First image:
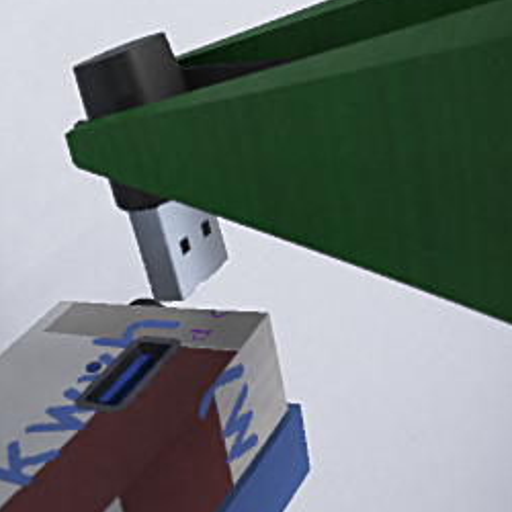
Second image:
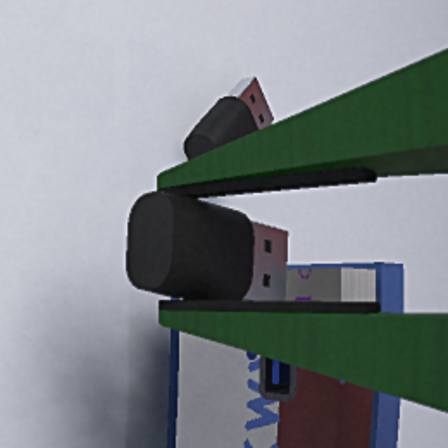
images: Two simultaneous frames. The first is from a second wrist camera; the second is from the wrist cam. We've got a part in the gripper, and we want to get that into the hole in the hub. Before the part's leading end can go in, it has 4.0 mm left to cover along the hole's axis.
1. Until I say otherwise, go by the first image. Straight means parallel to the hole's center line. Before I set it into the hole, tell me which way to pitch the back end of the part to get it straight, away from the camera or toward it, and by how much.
Toward the camera by 8°

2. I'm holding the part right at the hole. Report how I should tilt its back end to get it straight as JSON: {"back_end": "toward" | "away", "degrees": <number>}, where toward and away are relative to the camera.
{"back_end": "toward", "degrees": 8}

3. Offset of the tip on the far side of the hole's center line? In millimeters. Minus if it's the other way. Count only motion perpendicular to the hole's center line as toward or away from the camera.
+9.7

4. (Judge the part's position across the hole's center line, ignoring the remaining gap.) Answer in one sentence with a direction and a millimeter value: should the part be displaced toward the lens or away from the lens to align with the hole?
It should be displaced 9.7 mm toward the lens.

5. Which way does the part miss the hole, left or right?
right

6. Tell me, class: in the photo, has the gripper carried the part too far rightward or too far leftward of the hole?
It has carried it too far rightward.

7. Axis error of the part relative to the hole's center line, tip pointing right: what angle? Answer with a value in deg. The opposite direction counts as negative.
0
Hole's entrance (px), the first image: (129, 372)
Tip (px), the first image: (193, 281)
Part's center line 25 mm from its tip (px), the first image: (132, 88)
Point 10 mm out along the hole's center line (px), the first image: (107, 299)
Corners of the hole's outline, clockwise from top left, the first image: (139, 341), (173, 344), (117, 407), (82, 401)
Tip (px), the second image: (276, 268)
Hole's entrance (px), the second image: (278, 355)
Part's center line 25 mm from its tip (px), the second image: (173, 245)
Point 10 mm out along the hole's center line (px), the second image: (246, 359)
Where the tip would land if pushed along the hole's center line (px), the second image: (288, 269)
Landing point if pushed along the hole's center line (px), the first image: (200, 309)
